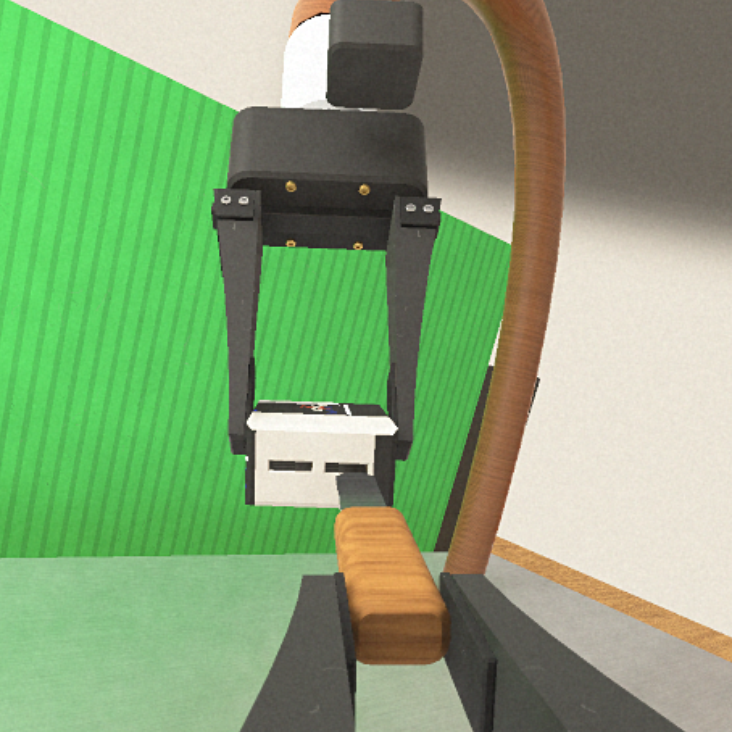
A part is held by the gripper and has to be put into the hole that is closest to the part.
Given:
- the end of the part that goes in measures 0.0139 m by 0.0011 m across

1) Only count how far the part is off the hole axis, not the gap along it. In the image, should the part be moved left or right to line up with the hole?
Left

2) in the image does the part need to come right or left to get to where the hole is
left

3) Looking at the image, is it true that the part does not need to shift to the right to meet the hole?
Yes
